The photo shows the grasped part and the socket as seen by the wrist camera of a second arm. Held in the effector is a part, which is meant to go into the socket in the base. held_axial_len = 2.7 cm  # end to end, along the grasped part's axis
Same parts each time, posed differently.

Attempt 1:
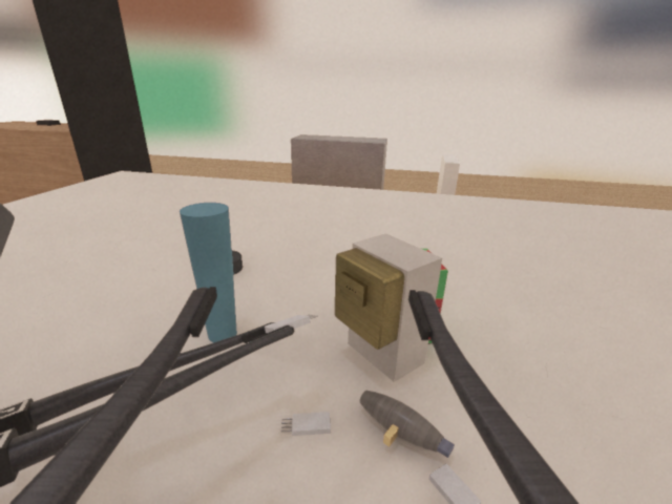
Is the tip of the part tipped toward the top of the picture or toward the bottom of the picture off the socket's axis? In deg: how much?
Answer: down, 2.1°

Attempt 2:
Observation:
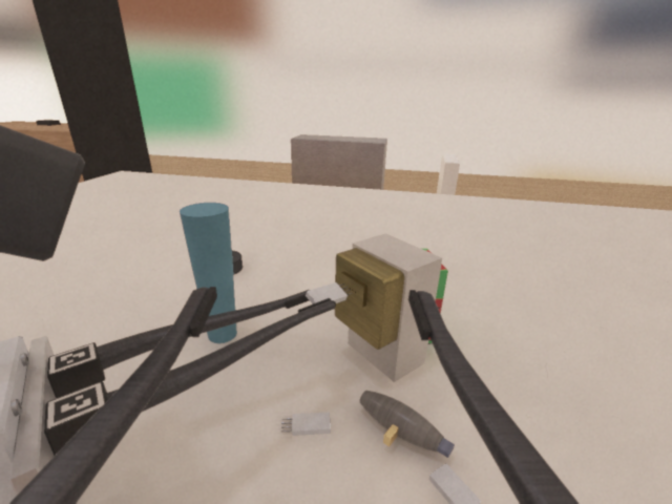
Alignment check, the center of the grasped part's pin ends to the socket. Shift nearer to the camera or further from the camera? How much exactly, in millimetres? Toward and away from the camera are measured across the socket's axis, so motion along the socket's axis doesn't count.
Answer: further, 1.1 mm
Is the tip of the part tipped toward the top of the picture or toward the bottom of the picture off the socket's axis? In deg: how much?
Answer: down, 2.3°

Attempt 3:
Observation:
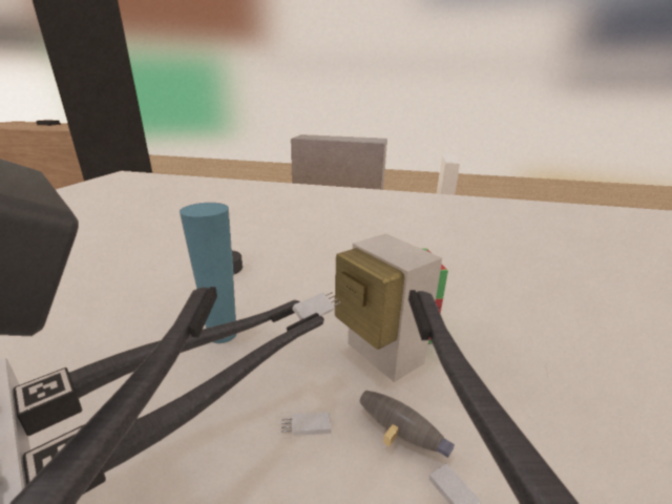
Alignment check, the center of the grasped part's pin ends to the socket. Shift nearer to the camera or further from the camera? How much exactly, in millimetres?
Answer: nearer, 0.8 mm
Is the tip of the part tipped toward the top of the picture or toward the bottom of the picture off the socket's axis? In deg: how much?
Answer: up, 3.2°

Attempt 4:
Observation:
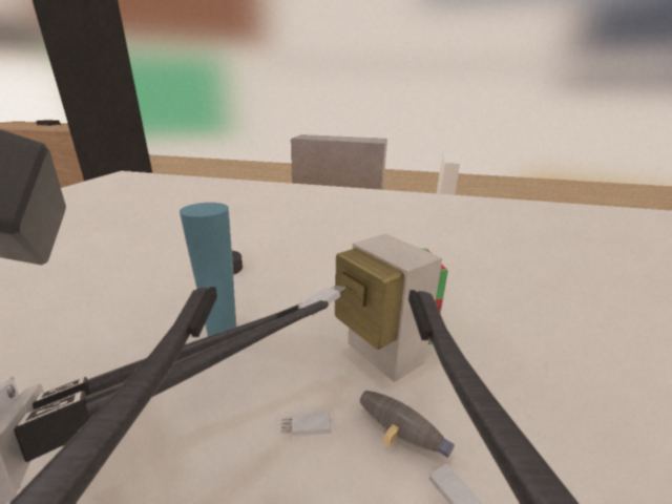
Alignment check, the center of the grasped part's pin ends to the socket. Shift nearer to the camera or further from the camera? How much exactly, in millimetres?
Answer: further, 3.2 mm
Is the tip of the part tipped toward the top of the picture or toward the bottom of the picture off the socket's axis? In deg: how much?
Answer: up, 11.9°

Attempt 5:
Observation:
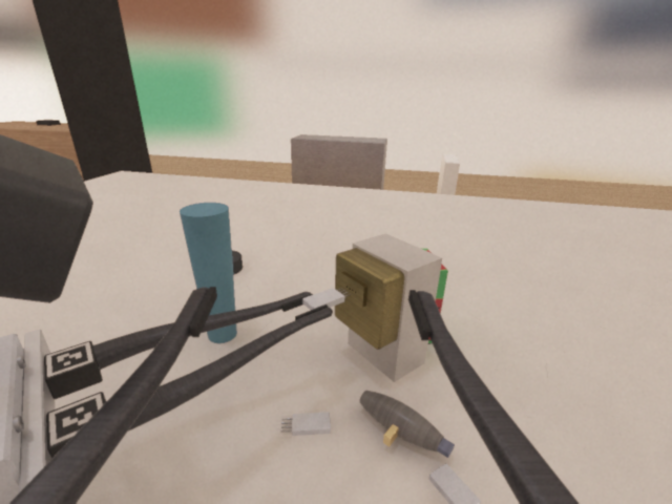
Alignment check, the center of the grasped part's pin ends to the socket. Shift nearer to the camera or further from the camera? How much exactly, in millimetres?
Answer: 0.0 mm
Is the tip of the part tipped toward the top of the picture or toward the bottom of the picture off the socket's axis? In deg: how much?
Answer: 0.0°

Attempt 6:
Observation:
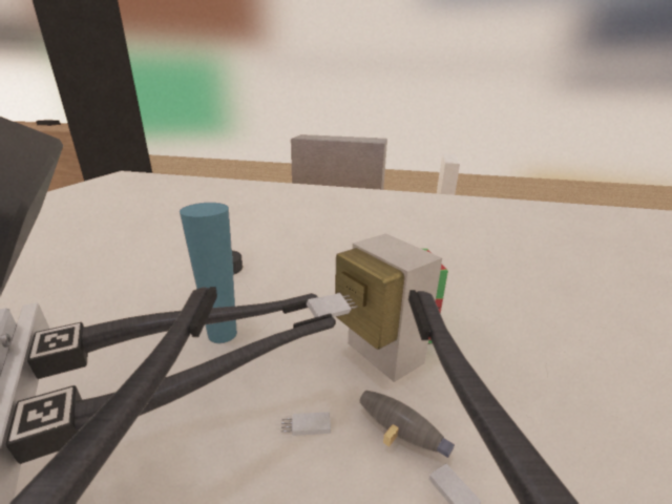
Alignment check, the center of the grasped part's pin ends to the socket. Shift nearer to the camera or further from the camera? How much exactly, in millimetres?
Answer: further, 12.0 mm
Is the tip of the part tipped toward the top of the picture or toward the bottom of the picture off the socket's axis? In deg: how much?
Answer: down, 7.4°

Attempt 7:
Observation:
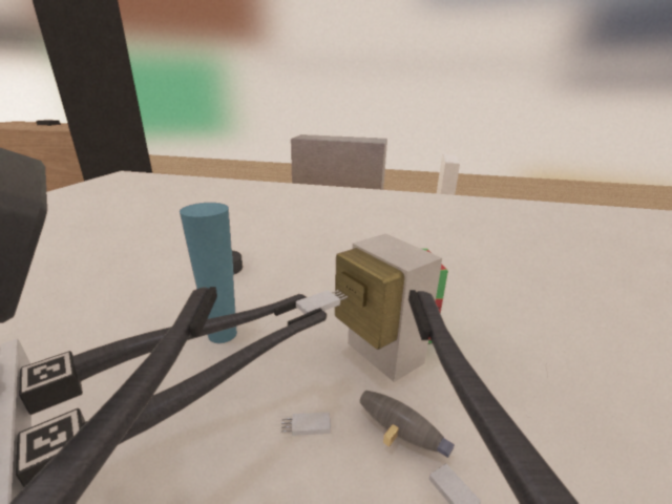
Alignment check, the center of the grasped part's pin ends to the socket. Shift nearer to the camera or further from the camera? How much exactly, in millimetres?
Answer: further, 5.9 mm
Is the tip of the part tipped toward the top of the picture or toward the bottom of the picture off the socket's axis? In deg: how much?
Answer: 0.0°

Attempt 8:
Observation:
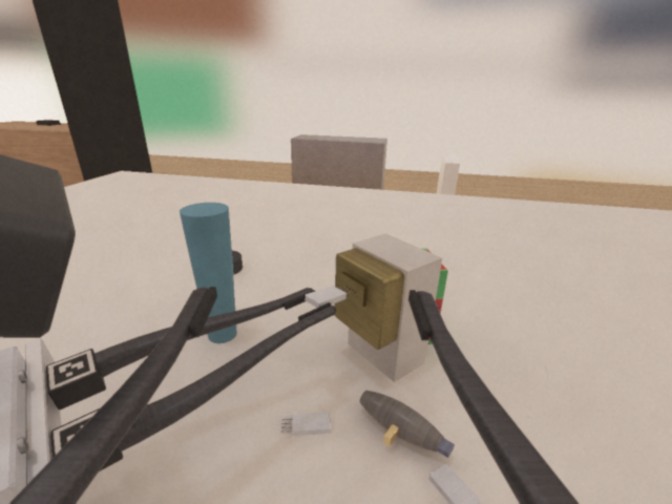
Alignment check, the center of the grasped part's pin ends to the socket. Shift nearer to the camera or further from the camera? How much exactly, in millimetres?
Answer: further, 0.8 mm
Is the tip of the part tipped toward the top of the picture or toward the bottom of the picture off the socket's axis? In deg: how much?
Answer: down, 0.5°
